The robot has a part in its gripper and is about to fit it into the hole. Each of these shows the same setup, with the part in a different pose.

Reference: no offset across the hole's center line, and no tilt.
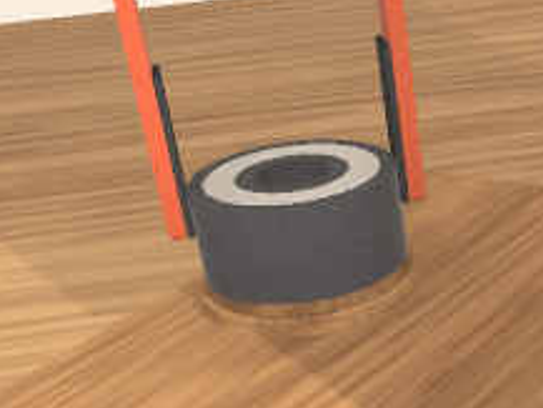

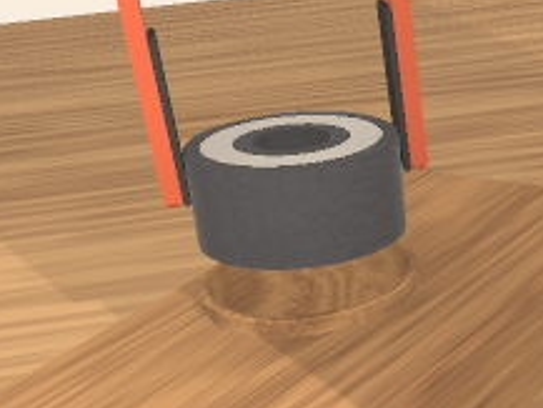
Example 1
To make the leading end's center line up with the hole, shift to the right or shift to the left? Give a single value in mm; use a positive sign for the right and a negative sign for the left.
-0.3
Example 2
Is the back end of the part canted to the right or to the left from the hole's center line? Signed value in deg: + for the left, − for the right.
-2.3
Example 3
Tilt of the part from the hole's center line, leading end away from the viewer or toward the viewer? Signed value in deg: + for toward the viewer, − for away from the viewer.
1.7

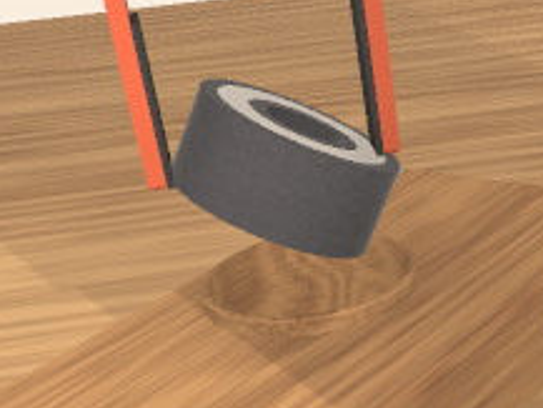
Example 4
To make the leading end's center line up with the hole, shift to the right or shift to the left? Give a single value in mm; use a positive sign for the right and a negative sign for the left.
5.9
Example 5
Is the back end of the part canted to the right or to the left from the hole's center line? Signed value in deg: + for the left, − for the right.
-30.0
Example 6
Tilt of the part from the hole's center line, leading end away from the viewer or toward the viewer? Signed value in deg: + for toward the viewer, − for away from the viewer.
2.4

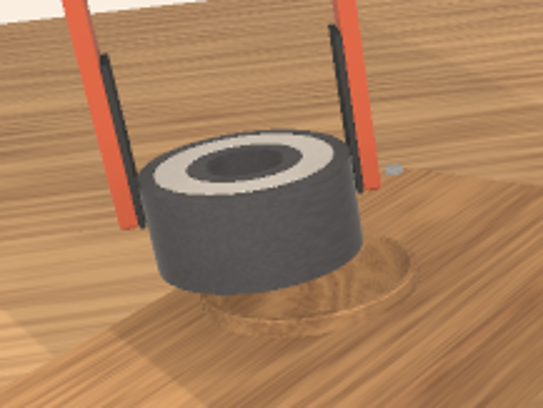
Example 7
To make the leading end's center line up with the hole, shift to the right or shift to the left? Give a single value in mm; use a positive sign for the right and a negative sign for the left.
9.3
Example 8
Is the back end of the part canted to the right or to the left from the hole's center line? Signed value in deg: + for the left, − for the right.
0.0
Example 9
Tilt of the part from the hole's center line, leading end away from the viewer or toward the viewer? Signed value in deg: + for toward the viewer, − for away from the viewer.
0.0

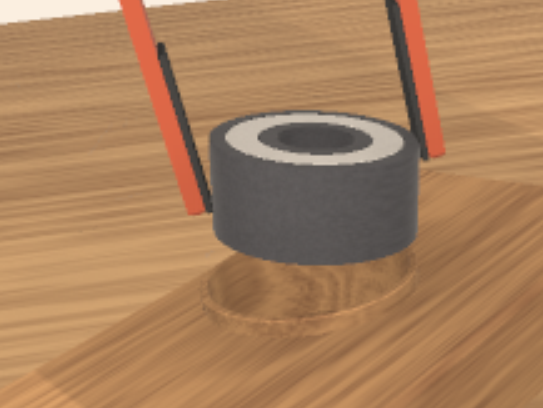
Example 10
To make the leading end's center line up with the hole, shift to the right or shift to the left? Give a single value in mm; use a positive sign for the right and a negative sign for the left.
-3.2
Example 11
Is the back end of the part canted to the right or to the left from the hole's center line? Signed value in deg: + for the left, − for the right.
-8.6
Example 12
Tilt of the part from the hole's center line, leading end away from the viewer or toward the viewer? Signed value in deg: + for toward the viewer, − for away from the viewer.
0.4

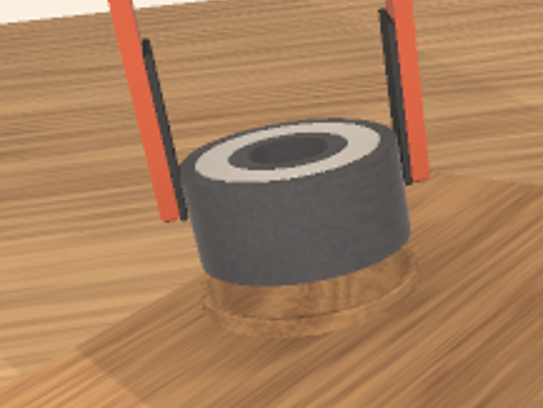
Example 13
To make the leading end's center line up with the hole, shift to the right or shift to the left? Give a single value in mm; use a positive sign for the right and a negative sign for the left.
-0.6
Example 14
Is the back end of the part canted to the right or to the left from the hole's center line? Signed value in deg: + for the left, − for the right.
1.3
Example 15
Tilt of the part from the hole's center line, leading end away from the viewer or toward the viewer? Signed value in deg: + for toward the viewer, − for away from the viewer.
1.4
